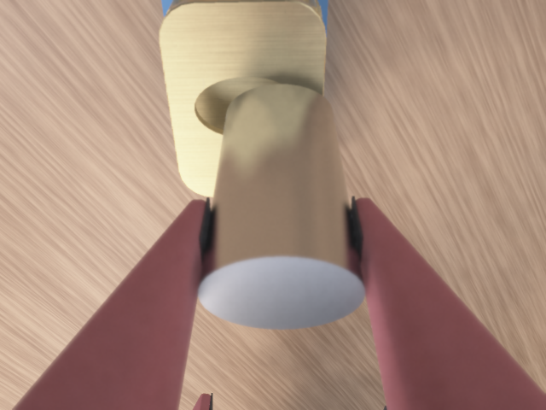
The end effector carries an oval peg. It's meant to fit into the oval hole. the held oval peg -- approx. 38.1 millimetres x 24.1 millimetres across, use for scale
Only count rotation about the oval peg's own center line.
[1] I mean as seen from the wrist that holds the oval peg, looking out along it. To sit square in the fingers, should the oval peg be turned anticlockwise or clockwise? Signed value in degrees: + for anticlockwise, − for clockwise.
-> 0

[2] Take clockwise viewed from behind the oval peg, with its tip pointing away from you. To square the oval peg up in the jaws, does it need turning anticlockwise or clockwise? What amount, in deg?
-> 0 deg
